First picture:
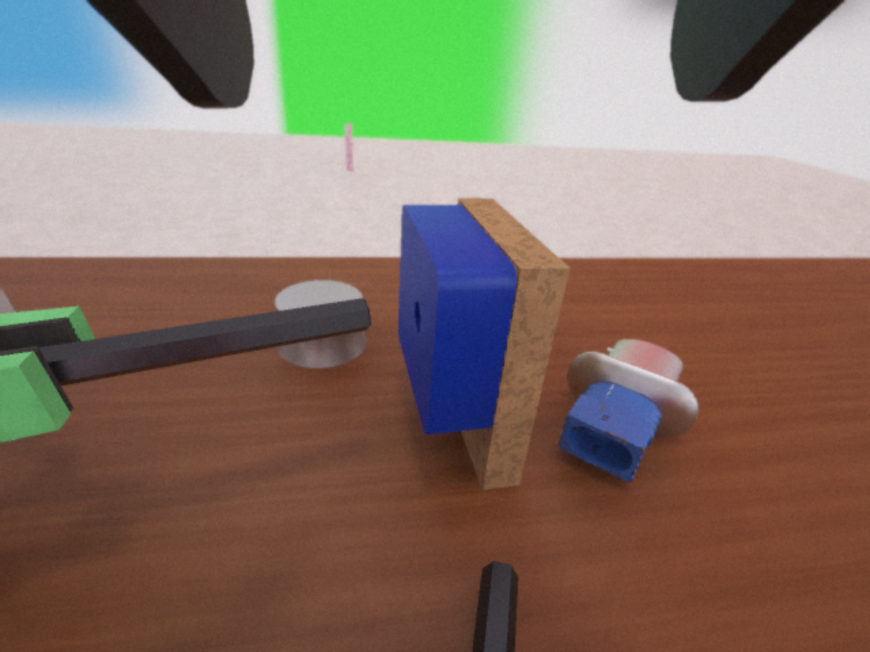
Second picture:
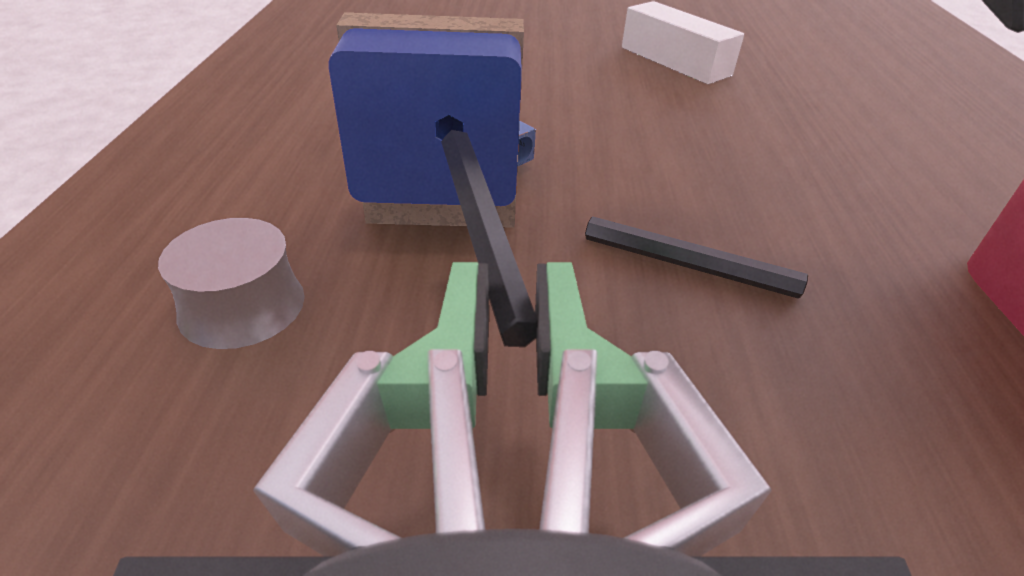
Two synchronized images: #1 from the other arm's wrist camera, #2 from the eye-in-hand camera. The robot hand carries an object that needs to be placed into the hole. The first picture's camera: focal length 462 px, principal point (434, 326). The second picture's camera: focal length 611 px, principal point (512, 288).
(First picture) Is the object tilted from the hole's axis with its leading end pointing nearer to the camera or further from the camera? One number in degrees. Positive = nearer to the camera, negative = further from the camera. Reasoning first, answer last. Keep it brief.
If it were straight, the object would be seen about 86° from end-on
It's seen about 75° from end-on
Its tail end leans 86 - 75 = 11° nearer to the camera, so its leading end points further from the camera
Answer: -11

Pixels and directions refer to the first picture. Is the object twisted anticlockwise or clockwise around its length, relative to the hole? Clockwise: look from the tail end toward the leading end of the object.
Anticlockwise

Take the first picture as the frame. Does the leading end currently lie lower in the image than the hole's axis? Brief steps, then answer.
Leading end at (366, 314), hole at (417, 317)
Gap along the axis ≈ 16.7 mm
Pushed straight in, it lands at (419, 311)
Its miss has a component of 5.6 px toward the top of the picture
Scale that way ≈ 3.13 px/mm
Offset = 5.6 / 3.13 = 1.8 mm
Answer: No

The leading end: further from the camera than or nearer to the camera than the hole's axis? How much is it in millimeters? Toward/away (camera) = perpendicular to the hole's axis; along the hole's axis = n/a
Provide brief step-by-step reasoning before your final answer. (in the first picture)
The first picture: leading end at (366, 314), hole at (417, 317)
The second picture: leading end at (455, 142), hole at (449, 130)
Let g be the gap along the axis, d the offset away from the first picture's camera, and s the offset downward in the first picture
s ≈ -1.8 mm
In the first picture it looks 15.5 mm out along the axis: 0.98 g + 0.18 d = 15.5
In the second picture it looks 2.7 mm across the axis (right is positive): -0.77 d + 0.64 s = 2.7
Solving: g = 16.7 mm, d = -5.0 mm
Answer: Nearer, 5.0 mm

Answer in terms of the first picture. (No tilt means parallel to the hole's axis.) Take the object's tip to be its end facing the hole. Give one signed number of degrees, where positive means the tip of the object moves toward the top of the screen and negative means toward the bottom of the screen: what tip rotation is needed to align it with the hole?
-7

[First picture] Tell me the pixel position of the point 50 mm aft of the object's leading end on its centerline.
(184, 344)

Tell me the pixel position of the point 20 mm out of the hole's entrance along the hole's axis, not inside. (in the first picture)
(355, 320)

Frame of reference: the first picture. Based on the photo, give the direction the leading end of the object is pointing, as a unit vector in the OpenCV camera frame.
[0.90, -0.17, 0.39]

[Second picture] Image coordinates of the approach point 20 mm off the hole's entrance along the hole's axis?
(445, 158)

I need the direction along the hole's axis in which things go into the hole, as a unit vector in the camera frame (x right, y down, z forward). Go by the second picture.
[0.00, -0.66, 0.75]

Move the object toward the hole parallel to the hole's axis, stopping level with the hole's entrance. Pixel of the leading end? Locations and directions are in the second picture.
(459, 120)
